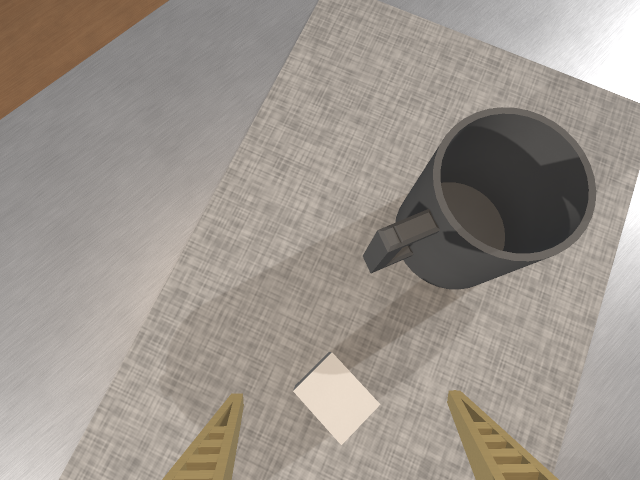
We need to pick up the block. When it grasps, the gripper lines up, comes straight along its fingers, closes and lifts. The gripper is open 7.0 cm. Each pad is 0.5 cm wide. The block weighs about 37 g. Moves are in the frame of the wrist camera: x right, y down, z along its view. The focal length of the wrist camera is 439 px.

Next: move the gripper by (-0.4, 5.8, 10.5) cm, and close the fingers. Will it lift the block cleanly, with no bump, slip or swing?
No.

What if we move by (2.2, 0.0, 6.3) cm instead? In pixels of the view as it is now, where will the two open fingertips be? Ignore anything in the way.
(310, 352) and (454, 350)

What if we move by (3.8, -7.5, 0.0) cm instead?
(355, 177) and (558, 177)

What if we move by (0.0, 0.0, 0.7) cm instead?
(246, 392) and (442, 389)

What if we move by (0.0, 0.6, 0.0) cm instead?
(243, 416) and (447, 412)

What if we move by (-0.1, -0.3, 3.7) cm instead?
(257, 360) and (421, 358)

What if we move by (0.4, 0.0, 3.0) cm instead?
(265, 372) and (435, 370)

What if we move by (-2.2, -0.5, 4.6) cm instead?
(212, 351) and (369, 349)
